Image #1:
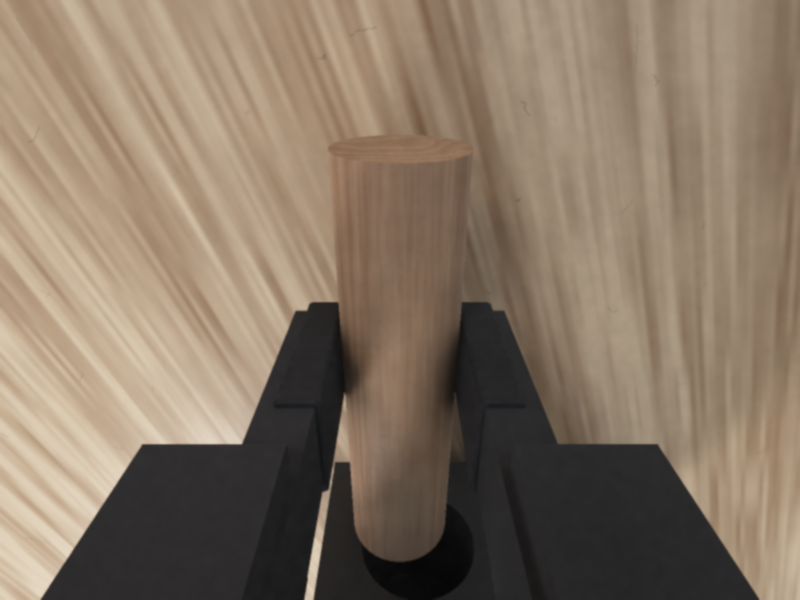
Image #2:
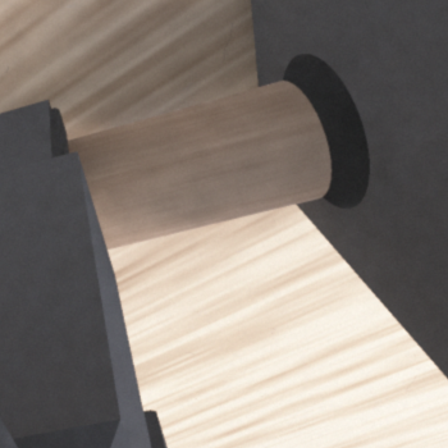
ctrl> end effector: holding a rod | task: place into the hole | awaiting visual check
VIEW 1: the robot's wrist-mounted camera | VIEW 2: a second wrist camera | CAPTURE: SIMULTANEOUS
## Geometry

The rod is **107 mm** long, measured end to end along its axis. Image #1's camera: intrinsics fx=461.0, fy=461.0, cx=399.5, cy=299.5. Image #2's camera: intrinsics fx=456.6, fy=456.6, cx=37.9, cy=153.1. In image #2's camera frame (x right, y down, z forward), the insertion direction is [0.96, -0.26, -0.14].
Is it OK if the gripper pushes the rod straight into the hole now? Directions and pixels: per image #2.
Not yet. Shift the rod 8.7 mm nearer to the camera. Then guide it straight in.
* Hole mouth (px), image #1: (417,542)
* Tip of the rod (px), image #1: (399,517)
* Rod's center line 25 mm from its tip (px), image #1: (399,458)
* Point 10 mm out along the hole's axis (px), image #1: (418,519)
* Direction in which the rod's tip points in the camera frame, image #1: [0.00, 0.87, 0.49]
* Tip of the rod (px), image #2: (296,139)
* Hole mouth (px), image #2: (319,131)
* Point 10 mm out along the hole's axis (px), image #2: (268,144)
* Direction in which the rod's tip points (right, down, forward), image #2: [0.96, -0.26, -0.13]
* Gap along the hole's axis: 1.4 mm
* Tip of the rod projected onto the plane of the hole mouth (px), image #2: (302,138)
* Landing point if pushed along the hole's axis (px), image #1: (399,520)
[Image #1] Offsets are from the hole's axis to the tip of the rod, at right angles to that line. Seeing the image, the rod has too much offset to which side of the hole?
The left
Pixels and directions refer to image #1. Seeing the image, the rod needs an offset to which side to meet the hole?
The right
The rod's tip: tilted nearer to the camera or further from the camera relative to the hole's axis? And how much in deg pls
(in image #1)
0.7 deg further
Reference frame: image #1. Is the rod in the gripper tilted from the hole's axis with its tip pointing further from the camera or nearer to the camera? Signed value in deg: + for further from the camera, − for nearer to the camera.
0.7
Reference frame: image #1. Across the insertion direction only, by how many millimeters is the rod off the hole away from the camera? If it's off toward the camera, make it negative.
+6.8 mm
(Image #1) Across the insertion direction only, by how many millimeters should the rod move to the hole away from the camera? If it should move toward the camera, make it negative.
-6.8 mm
